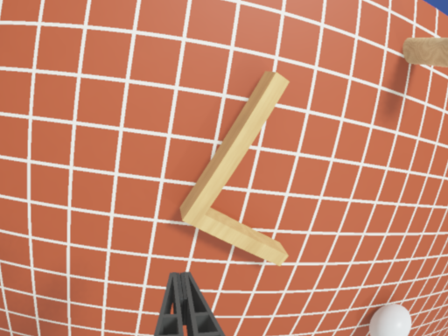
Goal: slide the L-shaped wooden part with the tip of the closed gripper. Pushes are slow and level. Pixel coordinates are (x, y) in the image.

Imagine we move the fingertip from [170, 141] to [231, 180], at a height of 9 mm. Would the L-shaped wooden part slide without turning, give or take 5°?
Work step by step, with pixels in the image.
In the image, it goes mostly right.
The center of mass is at [237, 187].
The push's line passes through the center of mass.
Pushing right, through the center of mass, slides it with almost no turn.
Answer: Yes
